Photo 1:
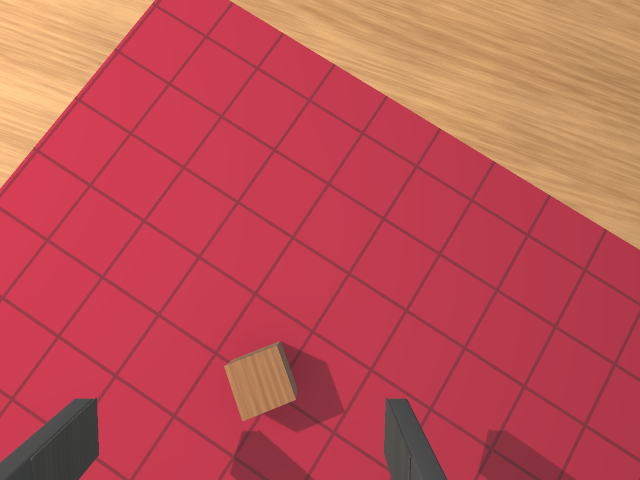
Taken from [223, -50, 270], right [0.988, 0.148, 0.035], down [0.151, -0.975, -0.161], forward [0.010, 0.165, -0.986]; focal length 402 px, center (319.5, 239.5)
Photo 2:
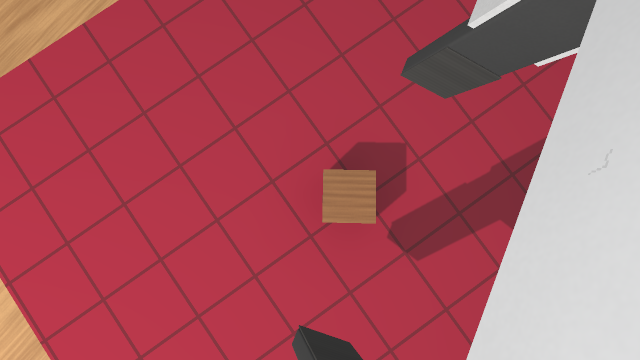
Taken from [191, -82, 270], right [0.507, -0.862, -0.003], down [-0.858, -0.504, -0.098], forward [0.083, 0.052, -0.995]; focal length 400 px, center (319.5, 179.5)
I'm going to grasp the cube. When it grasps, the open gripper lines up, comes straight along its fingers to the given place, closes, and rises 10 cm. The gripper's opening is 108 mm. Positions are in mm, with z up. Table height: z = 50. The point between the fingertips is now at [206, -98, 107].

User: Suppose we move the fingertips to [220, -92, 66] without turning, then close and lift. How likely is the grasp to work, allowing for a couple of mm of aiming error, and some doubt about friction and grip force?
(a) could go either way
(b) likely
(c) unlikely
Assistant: b

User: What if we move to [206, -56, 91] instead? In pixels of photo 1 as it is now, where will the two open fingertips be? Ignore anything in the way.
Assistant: [140, 312] and [389, 314]

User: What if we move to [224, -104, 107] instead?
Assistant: [142, 448] and [428, 447]

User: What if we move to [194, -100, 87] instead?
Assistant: [92, 411] and [346, 411]

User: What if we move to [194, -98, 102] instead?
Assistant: [73, 418] and [352, 417]

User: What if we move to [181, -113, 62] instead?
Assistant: [87, 422] and [312, 421]

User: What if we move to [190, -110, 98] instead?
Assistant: [61, 444] and [335, 443]
